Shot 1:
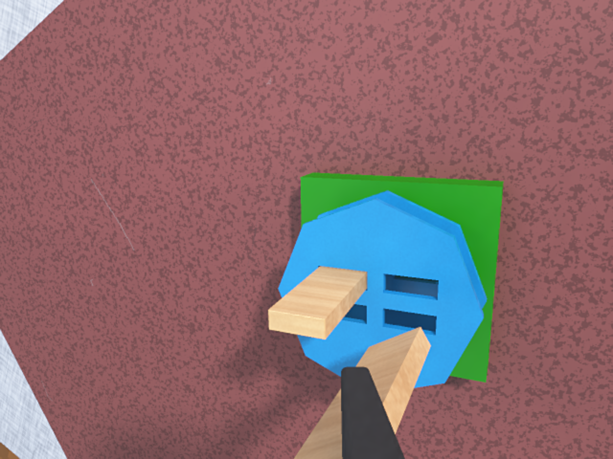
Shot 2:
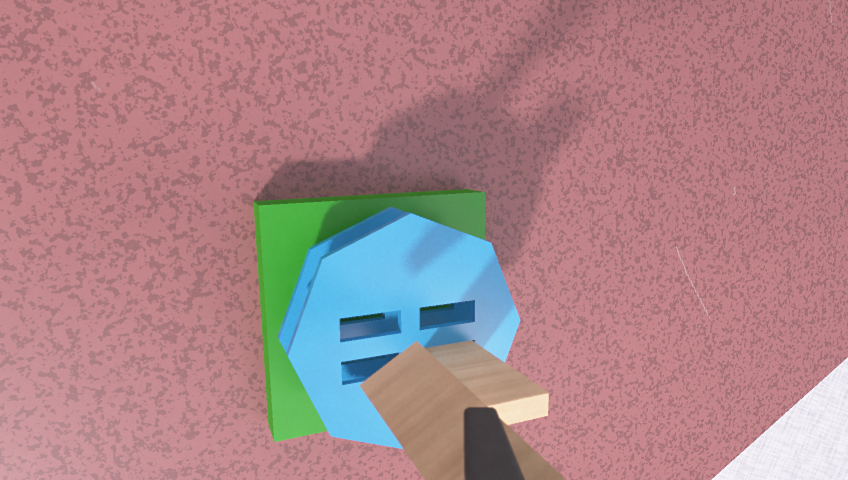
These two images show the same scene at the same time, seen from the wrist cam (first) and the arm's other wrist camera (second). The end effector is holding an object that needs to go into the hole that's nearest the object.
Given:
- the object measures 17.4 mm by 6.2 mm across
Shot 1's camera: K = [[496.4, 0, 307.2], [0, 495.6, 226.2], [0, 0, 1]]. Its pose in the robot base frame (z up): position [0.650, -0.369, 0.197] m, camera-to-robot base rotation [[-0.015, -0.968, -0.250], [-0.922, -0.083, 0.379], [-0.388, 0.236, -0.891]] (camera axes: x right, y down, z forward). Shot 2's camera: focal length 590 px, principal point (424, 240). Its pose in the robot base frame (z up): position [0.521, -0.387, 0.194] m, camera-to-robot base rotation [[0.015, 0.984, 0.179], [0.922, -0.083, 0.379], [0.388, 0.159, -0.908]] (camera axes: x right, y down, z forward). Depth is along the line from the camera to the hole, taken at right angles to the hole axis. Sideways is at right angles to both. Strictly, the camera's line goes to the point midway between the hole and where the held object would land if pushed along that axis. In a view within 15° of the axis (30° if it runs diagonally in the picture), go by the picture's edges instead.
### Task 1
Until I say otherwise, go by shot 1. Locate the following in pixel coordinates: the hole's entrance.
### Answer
(408, 321)
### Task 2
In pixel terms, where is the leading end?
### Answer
(399, 346)
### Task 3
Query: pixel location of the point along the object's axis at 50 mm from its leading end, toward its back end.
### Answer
(343, 448)
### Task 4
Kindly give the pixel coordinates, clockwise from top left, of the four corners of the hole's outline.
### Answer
(382, 308), (436, 316), (435, 335), (382, 326)
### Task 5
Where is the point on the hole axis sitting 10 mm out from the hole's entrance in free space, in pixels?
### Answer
(402, 334)
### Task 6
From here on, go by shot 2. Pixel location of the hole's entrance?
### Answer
(371, 326)
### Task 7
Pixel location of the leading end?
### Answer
(394, 371)
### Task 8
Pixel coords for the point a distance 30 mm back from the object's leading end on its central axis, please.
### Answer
(446, 431)
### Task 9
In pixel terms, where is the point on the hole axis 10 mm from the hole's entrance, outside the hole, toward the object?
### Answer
(382, 336)
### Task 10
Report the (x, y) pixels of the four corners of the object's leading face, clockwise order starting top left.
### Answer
(358, 384), (416, 340), (428, 358), (372, 402)
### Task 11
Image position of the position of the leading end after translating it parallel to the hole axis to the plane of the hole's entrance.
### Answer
(364, 339)
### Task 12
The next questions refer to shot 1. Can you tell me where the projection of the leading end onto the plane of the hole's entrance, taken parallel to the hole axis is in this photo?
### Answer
(415, 312)
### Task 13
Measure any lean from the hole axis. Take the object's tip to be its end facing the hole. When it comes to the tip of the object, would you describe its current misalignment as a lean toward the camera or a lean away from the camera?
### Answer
Away
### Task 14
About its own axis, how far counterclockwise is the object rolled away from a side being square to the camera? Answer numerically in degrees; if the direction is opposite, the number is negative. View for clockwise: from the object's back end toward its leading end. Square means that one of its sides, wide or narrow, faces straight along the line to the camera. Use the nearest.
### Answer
-35.8
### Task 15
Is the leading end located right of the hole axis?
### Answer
yes
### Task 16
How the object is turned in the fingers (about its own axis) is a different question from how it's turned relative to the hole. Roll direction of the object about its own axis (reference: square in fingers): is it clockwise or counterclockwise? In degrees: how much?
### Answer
counterclockwise, 31.2°
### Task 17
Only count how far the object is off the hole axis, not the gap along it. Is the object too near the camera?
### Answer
Yes
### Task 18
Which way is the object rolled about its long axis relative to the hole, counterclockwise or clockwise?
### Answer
counterclockwise
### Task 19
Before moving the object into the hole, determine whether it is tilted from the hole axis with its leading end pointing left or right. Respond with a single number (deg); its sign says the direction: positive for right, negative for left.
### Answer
0.9
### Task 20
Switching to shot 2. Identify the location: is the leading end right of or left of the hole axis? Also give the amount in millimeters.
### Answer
left, 2.2 mm
